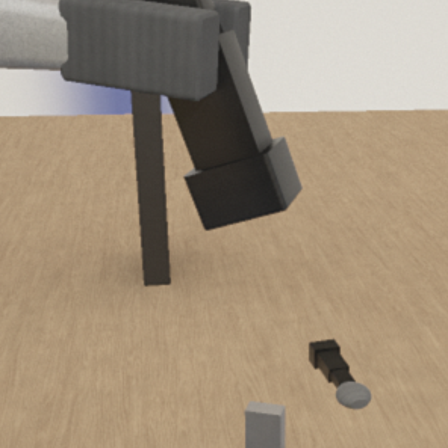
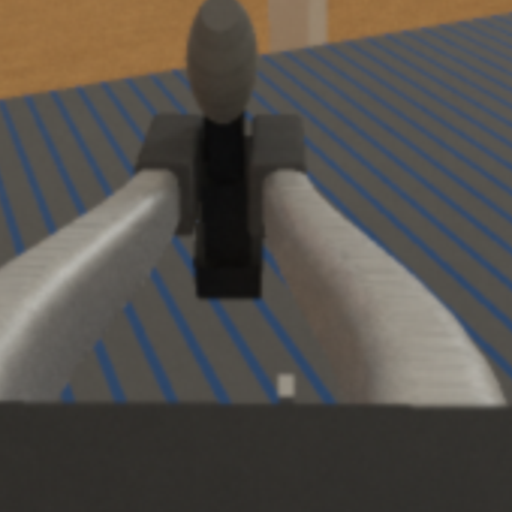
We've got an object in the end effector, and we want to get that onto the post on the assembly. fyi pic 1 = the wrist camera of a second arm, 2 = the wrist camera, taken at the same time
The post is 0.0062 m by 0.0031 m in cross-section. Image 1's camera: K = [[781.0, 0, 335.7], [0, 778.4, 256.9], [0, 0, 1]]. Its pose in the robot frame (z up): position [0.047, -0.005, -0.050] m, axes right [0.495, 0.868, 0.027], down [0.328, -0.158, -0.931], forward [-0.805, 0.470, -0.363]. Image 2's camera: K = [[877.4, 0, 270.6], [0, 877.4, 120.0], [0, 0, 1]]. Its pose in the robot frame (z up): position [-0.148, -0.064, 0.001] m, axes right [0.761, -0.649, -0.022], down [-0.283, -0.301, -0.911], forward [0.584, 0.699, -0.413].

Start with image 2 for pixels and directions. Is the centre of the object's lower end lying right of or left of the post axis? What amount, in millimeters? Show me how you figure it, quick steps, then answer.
Bottom at [230, 266], post at [286, 385]
Gap along the axis ≈ 31.9 mm
Pushed straight on, it lands at [237, 401]
Its miss has a component of 49.3 px left
Scale that way ≈ 4.98 px/mm
Offset = 49.3 / 4.98 = 9.9 mm
=> left, 9.9 mm

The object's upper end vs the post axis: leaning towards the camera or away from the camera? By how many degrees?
towards, 19 degrees

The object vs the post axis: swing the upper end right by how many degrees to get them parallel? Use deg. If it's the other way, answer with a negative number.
-1

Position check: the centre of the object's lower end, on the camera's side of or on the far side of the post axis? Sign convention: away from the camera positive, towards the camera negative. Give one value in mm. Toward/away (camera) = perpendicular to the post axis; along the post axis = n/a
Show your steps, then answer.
Image 2: bottom at [230, 266], post at [286, 385]
Image 1: bottom at [254, 209], post at [265, 408]
Let g be the gap along the axis, d the offset away from image 2's camera, and s the offset to the right in image 2
s ≈ -9.9 mm
In image 2 it looks 21.2 mm out along the axis: 0.75 g + 0.66 d + 0.02 s = 21.2
In image 1 it looks -1.5 mm across the axis (right is positive): 0.97 d - 0.24 s = -1.5
Solving: g = 32.0 mm, d = -4.0 mm
=> -4.0

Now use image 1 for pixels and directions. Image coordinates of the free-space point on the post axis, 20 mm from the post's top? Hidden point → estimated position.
[264, 300]

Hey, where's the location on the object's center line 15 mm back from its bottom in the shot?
[223, 124]

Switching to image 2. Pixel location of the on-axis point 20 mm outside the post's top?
[284, 304]

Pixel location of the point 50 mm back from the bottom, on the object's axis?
[222, 55]

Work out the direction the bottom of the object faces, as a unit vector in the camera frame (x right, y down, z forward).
[-0.01, 0.72, 0.69]

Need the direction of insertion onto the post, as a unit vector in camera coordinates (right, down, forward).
[0.02, 0.91, 0.41]

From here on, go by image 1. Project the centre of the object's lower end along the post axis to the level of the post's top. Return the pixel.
[256, 376]
